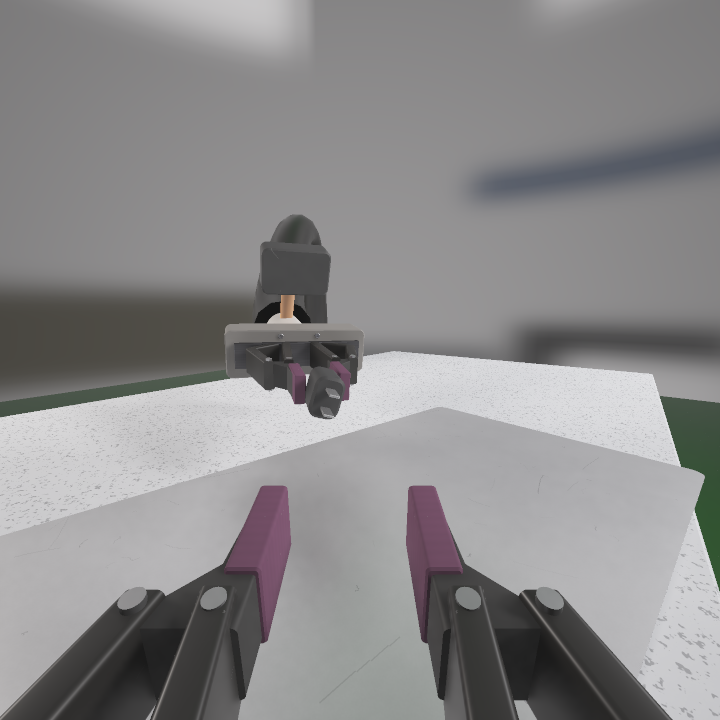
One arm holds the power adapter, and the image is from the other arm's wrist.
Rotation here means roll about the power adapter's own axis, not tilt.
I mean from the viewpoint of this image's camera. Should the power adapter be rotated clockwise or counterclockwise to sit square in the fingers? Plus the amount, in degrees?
counterclockwise, 16°
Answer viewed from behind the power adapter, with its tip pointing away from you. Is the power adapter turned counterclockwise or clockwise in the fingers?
counterclockwise
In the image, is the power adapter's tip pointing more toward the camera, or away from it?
toward
